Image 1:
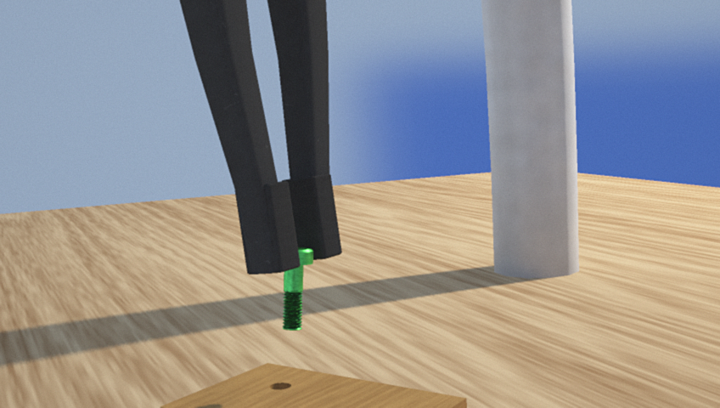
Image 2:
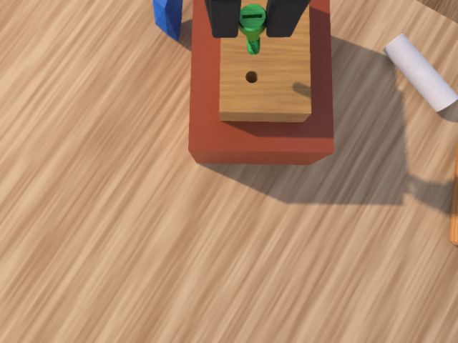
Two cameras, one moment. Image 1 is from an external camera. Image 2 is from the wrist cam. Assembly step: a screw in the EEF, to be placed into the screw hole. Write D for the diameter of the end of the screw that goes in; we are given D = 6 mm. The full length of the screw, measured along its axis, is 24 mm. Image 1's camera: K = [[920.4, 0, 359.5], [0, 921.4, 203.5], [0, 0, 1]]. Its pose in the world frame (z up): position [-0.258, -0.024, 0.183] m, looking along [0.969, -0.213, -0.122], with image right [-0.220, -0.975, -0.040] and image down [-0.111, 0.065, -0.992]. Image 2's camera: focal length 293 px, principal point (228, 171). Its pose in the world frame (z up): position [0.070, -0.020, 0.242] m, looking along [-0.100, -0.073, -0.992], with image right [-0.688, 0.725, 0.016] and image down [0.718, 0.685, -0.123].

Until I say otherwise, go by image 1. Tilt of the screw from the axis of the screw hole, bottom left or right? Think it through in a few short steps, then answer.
Bottom at (292, 329)
10 mm back along its center line: (293, 295)
If it were straight, that would be at (290, 296)
The difference has a component of 2.6 px right
At about 3.38 px/mm, that's 2.6 / 3.38 = 0.8 mm
Its top leans asin(0.8 / 10) = 5° that way, so its bottom points left
=> left
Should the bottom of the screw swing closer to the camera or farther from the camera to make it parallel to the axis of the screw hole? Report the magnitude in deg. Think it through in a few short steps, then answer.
Bottom at (292, 329)
10 mm back along its center line: (293, 295)
If it were straight, that would be at (290, 296)
The difference has a component of 0.7 px farther from the camera
At about 0.73 px/mm, that's 0.7 / 0.73 = 1.0 mm
Its top leans asin(1.0 / 10) = 6° that way, so its bottom points closer to the camera
=> farther, 6°
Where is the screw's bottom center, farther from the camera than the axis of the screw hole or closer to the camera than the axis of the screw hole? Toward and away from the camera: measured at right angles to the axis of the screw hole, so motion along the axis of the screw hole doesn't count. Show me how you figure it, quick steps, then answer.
Image 1: bottom at (292, 329), screw hole at (280, 386)
Image 2: bottom at (253, 49), screw hole at (251, 77)
Let g be the gap along the axis, d the offset away from image 1's camera, and s the offset to the right in image 1
s ≈ 4.4 mm
In image 1 it looks 16.4 mm out along the axis: 0.95 g + 0.31 d = 16.4
In image 2 it looks 12.1 mm out along the axis: 0.43 g - 0.7 d + 0.57 s = 12.1
Solving: g = 18.1 mm, d = -2.6 mm
=> closer
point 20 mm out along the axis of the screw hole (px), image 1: (276, 321)
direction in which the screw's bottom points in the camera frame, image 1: [-0.03, 1.00, 0.02]
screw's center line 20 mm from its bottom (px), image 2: (252, 22)
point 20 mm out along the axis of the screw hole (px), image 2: (256, 57)
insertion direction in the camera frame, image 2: [-0.02, 0.12, 0.99]
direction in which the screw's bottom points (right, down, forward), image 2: [0.11, 0.12, 0.99]
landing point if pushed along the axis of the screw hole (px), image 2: (250, 67)
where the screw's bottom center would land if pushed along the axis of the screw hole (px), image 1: (295, 387)
